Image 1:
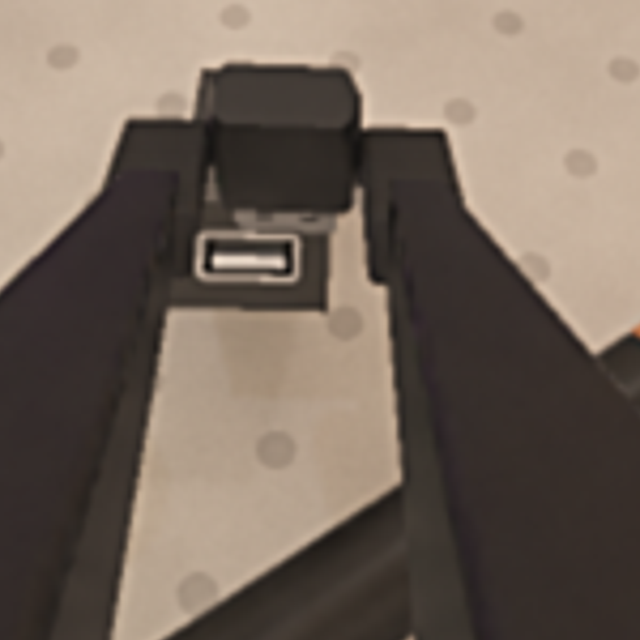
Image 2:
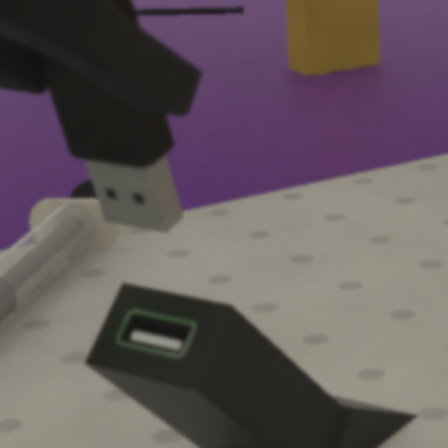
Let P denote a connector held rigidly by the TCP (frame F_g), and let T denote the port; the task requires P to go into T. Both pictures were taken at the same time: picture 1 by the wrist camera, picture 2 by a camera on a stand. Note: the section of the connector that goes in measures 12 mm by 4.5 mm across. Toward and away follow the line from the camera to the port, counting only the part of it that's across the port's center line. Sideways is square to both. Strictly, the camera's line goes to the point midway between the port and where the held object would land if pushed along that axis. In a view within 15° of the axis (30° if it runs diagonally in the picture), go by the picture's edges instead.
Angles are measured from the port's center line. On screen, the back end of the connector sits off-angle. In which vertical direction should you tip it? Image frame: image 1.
Down

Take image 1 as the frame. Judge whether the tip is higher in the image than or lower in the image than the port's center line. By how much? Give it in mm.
Higher, 10.3 mm

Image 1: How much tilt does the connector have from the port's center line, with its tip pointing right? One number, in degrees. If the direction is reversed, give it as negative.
0.0

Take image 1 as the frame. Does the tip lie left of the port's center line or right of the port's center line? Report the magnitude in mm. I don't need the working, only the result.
Right, 5.7 mm

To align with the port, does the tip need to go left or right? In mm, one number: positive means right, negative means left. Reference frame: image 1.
-5.7

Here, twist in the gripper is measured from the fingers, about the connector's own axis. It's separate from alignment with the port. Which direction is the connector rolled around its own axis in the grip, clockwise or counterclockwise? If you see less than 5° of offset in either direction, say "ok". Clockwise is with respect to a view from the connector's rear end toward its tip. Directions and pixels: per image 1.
ok

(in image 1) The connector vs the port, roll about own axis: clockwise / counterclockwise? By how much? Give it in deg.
Clockwise, 0.7°
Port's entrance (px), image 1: (248,256)
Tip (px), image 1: (288,213)
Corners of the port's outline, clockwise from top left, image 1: (202,236), (295,239), (294,276), (201,274)
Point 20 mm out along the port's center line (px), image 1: (241,297)
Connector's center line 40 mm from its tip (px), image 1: (283,96)
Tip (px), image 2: (144,220)
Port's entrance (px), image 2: (155,333)
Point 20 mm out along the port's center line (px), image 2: (87,277)
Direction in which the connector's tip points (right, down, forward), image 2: [0.16, 0.86, 0.49]
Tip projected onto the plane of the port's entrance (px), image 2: (209,279)
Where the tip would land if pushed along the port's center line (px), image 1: (290,180)
